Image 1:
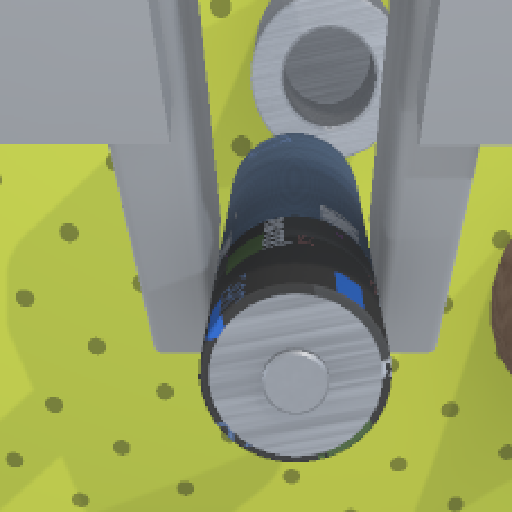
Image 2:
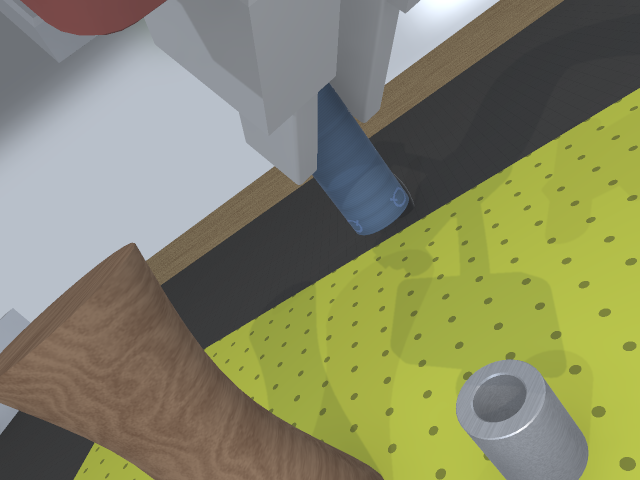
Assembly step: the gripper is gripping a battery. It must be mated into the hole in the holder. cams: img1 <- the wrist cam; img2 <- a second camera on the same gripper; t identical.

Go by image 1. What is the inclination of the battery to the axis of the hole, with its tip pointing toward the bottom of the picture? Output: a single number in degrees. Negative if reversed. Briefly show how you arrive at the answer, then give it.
Tip at (294, 198)
50 mm back along its center line: (295, 321)
If it were straight, that would be at (295, 334)
The difference has a component of 12.3 px toward the top of the picture
At about 8.87 px/mm, that's 12.3 / 8.87 = 1.4 mm
Its tail end leans asin(1.4 / 50) = 2° that way, so its tip points toward the bottom of the picture
So: 2

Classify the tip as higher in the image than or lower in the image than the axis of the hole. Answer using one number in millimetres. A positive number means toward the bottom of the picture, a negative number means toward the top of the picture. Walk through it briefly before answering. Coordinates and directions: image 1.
Tip at (294, 198), hole at (329, 78)
Gap along the axis ≈ 76.0 mm
Pushed straight in, it lands at (294, 89)
Its miss has a component of 10.4 px toward the bottom of the picture
Scale that way ≈ 5.28 px/mm
Offset = 10.4 / 5.28 = 2.0 mm
So: 2.0
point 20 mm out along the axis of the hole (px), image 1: (332, 100)
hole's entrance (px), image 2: (497, 396)
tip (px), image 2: (382, 214)
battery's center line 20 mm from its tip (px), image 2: (343, 161)
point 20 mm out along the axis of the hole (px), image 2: (468, 358)
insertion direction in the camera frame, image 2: [0.60, 0.72, 0.34]
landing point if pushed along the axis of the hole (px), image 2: (505, 378)

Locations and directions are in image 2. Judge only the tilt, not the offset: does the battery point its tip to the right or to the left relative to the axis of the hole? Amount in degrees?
1 degree left
